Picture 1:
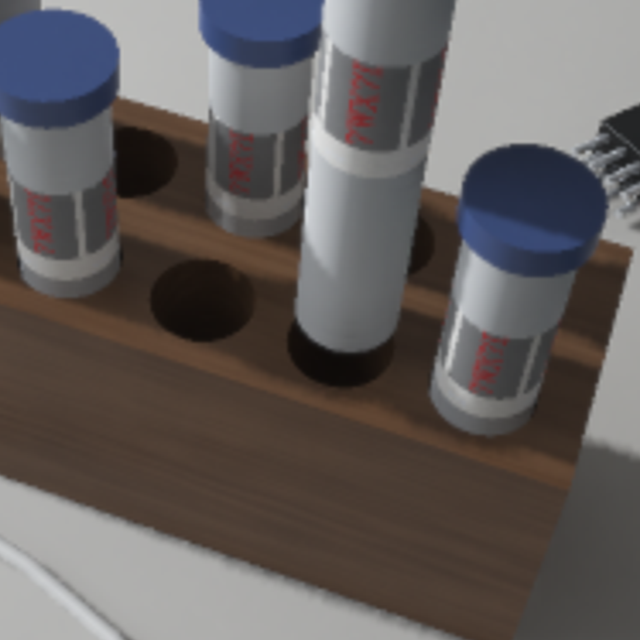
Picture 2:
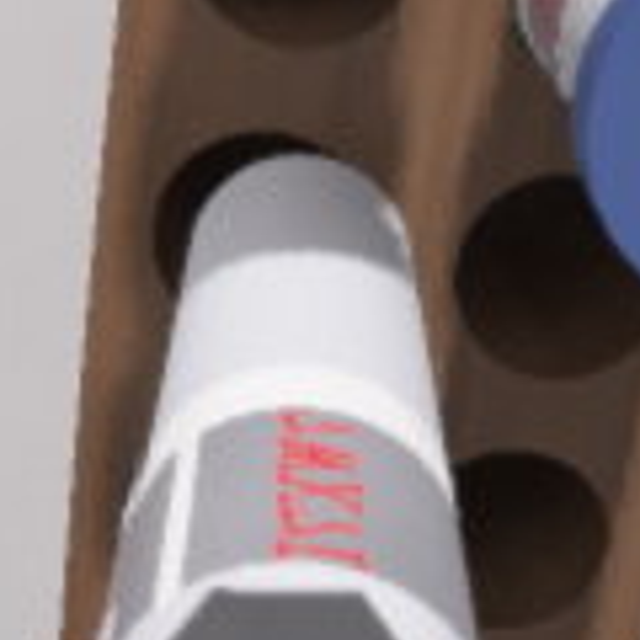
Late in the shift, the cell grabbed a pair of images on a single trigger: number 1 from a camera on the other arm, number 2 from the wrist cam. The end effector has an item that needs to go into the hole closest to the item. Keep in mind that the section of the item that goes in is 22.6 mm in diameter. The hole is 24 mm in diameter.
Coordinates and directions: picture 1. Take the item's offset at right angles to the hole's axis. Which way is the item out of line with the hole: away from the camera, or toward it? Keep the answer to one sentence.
It is out of line away from the camera.
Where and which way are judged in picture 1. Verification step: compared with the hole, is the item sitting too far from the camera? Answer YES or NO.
YES
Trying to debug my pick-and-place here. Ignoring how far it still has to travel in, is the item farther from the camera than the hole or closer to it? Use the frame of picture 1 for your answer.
Farther
